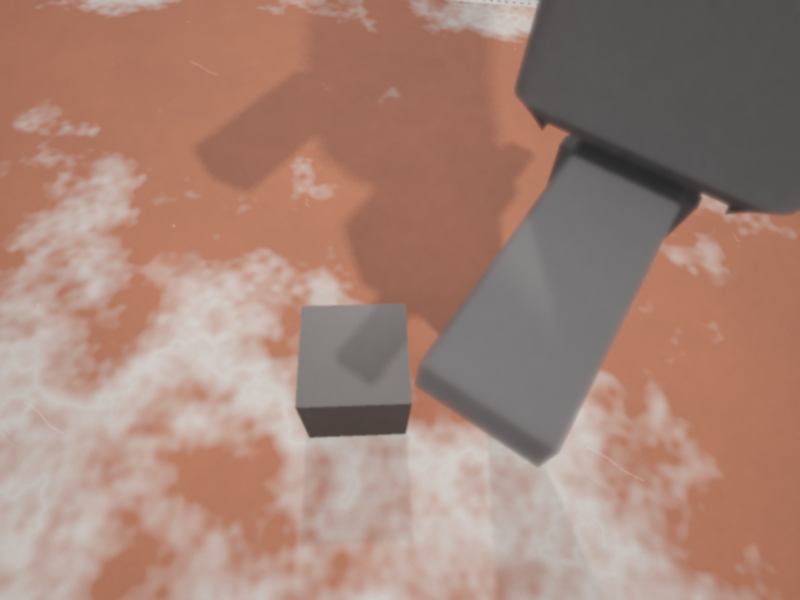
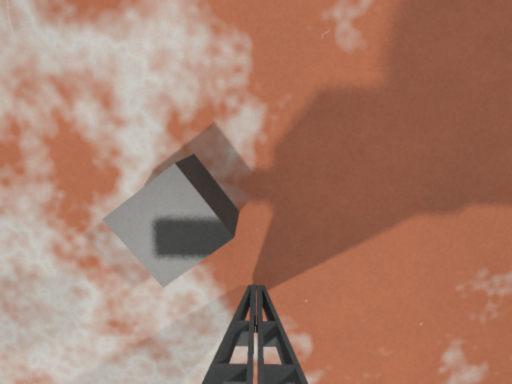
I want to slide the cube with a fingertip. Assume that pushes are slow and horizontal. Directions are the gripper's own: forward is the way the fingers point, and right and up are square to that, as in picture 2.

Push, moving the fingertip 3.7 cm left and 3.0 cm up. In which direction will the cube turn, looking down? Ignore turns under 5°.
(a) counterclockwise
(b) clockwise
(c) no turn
b

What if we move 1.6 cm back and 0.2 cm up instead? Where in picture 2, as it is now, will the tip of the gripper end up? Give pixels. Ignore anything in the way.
[256, 308]

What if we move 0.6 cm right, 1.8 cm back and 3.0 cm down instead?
[269, 375]
